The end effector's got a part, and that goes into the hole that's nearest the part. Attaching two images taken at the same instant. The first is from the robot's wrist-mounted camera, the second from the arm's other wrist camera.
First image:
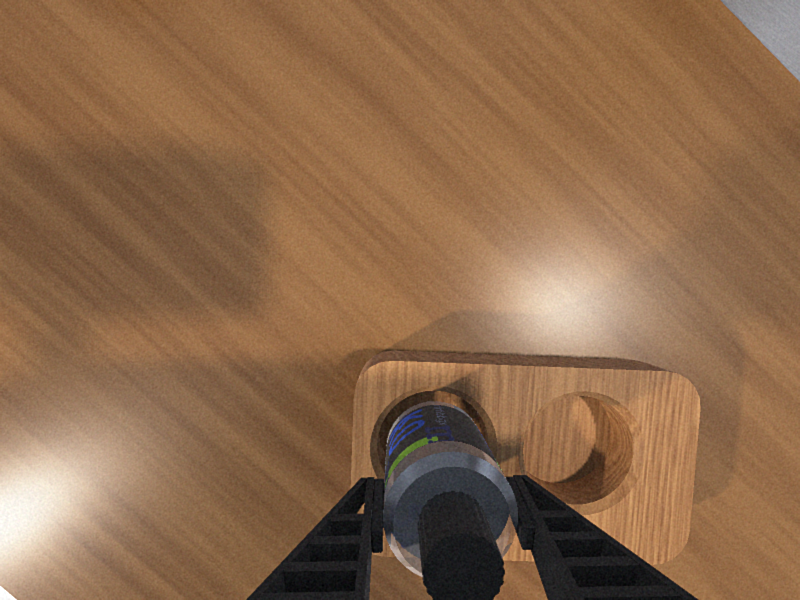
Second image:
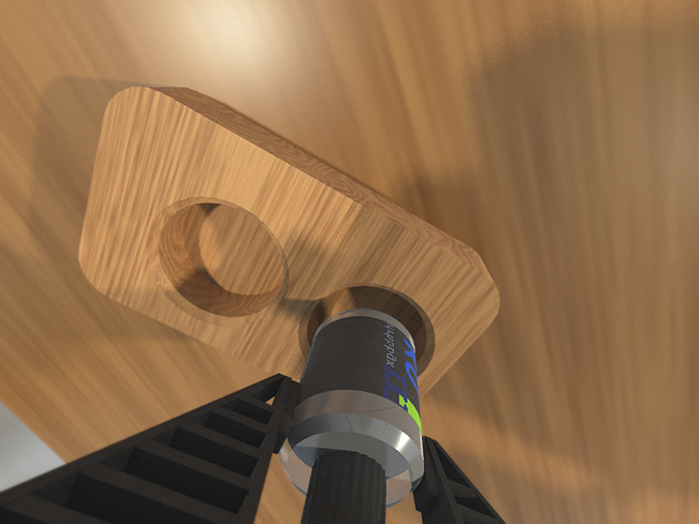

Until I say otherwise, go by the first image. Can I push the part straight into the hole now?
Yes. It's lined up and straight, so guide it straight in.
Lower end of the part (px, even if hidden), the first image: (433, 445)
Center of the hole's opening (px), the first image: (433, 448)
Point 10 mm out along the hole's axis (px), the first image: (437, 466)
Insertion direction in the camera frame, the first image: [-0.01, -0.06, 1.00]
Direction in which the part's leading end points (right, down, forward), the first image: [-0.01, -0.05, 1.00]
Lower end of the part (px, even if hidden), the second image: (363, 346)
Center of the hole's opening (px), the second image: (365, 342)
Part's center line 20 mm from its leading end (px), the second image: (356, 407)
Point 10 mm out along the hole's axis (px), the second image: (362, 369)
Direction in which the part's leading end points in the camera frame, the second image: [0.10, -0.44, 0.89]
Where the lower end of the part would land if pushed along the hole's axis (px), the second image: (363, 345)
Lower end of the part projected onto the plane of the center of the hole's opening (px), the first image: (433, 444)
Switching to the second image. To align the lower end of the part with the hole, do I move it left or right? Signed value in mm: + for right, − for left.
0.3
